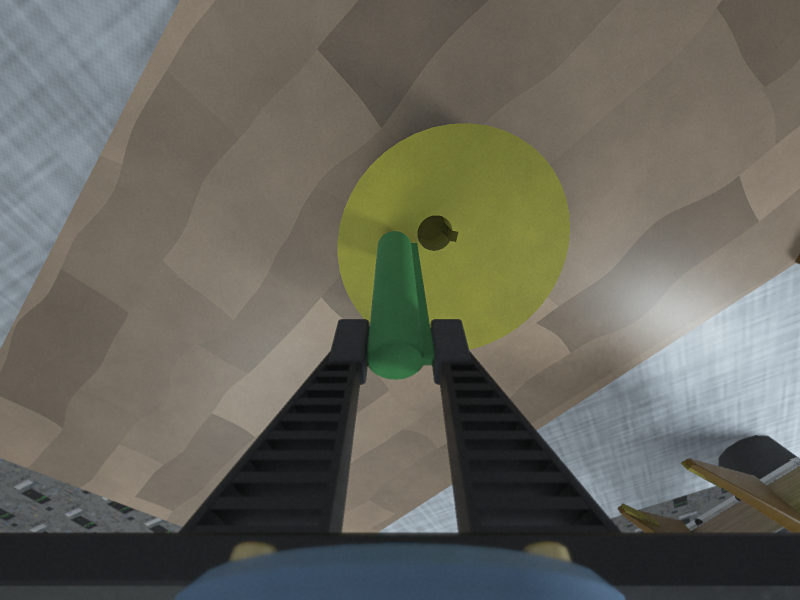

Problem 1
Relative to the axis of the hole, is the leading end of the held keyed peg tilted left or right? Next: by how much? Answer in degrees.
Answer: right, 1°

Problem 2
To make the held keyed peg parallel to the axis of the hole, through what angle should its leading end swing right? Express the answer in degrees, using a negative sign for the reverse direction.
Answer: -1

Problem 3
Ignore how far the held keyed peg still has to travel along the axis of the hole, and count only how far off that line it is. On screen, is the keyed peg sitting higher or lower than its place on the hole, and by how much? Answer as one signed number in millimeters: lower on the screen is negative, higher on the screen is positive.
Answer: -6 mm

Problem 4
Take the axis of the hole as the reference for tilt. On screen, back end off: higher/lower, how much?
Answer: Lower, 11°

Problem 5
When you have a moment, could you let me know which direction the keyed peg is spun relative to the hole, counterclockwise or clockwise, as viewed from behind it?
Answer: Counterclockwise
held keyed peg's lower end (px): (394, 246)
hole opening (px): (435, 233)
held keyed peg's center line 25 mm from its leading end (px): (394, 272)
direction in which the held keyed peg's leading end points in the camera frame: [-0.02, -0.59, 0.80]
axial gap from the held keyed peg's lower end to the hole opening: 3 mm
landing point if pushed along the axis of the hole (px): (394, 245)
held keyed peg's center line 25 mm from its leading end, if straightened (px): (396, 261)
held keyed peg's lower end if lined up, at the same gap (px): (435, 234)
